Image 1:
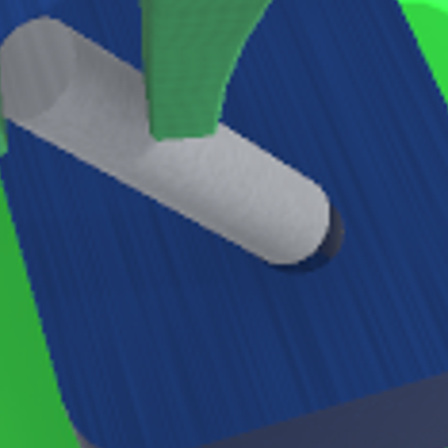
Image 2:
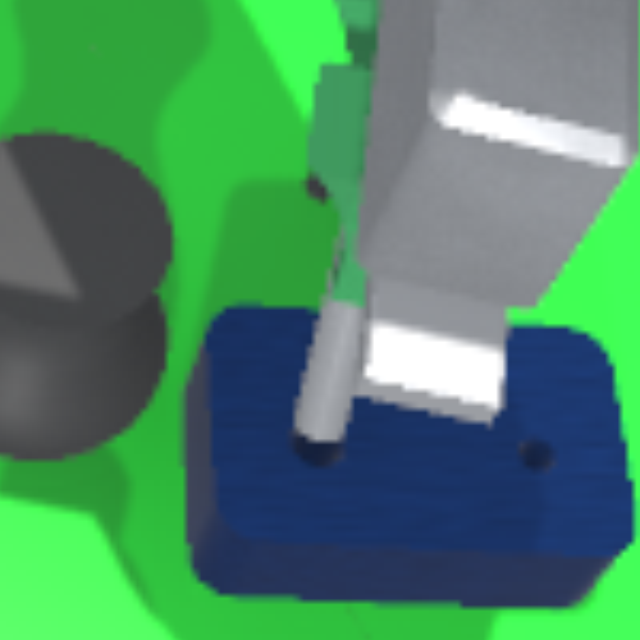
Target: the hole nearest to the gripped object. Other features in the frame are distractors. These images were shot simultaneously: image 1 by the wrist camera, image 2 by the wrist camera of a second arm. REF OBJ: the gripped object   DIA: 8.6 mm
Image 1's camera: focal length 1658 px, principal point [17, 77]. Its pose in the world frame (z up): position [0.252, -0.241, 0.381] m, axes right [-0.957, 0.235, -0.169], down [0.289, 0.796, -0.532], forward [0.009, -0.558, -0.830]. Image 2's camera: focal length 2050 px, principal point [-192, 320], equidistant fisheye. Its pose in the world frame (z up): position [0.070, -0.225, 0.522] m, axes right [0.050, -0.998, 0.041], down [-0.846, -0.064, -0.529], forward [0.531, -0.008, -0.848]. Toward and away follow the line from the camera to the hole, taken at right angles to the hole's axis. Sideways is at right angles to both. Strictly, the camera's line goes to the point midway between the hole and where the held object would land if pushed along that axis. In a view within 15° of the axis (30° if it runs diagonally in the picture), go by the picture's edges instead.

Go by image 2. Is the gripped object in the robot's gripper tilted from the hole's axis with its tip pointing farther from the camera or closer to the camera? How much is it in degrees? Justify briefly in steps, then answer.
If it were straight, the gripped object would be seen about 33° from end-on
It's seen about 61° from end-on
Its rear end leans 61 - 33 = 28° farther from the camera, so its tip points closer to the camera
Answer: Closer, 28°
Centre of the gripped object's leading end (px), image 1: [289, 220]
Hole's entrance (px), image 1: [295, 230]
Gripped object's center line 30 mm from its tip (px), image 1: [104, 111]
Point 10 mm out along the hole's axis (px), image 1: [292, 181]
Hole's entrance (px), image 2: [316, 442]
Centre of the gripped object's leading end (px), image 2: [318, 427]
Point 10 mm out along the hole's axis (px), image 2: [332, 412]
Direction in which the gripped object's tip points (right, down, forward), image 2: [-0.10, 0.87, 0.48]
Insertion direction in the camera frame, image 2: [-0.04, 0.53, 0.85]
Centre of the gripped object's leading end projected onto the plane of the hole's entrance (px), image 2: [312, 438]
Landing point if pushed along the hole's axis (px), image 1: [290, 238]
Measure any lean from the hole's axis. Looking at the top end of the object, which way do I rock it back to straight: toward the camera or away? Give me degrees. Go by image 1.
Away from the camera, 6°
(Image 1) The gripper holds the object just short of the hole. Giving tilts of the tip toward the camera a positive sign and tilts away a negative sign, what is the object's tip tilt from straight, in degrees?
-6°
